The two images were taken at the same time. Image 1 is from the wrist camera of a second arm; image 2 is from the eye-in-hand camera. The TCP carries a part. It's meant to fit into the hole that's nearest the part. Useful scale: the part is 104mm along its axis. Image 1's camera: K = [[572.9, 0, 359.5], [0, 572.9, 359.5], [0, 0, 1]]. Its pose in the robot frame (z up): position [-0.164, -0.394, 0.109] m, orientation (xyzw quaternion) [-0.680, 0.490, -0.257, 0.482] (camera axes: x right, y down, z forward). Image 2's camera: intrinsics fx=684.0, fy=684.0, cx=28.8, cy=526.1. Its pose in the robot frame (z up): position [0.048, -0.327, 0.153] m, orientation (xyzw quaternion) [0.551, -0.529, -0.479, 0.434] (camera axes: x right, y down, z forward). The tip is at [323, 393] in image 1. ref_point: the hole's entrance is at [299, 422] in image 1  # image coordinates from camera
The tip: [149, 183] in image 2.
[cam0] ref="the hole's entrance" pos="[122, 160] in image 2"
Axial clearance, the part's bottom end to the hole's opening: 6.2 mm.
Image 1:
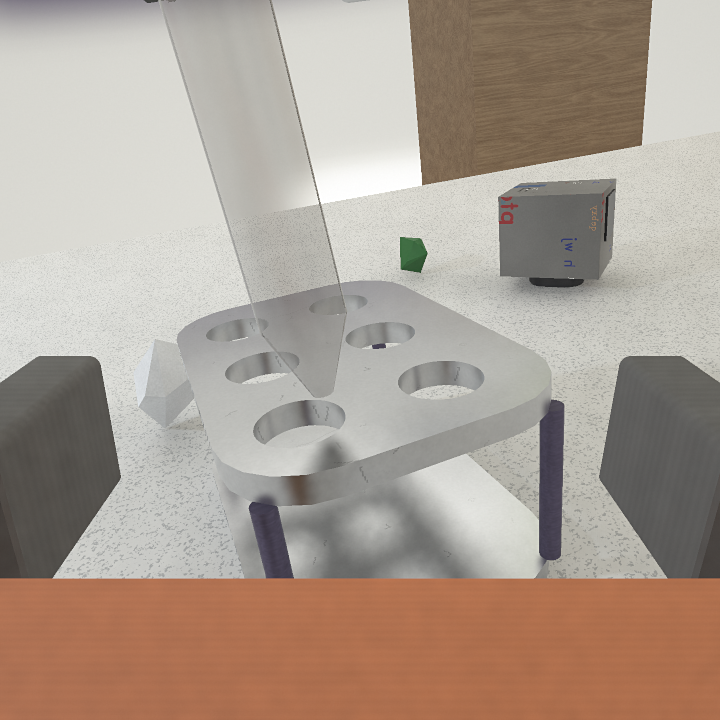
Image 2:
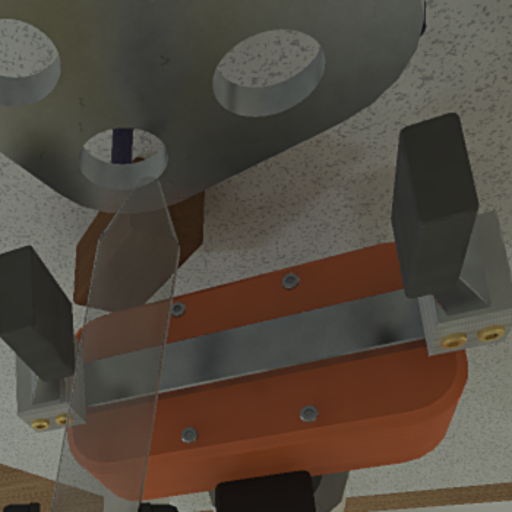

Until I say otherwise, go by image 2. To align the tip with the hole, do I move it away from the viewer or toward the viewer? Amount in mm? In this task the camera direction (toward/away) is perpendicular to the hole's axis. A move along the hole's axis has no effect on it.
1.1 mm away

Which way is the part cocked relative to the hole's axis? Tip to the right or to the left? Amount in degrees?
6° right

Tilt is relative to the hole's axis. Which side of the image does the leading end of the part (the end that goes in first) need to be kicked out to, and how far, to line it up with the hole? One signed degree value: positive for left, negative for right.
6°

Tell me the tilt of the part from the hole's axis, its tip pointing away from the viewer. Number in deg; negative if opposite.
1
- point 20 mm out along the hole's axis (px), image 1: [281, 328]
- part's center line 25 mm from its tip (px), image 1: [289, 268]
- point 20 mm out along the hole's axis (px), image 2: [118, 248]
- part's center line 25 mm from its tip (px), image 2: [130, 295]
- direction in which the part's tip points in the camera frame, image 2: [0.18, -0.97, 0.16]
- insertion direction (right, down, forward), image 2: [0.07, -0.98, 0.17]
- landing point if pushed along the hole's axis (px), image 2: [150, 156]
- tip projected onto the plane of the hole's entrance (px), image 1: [327, 420]
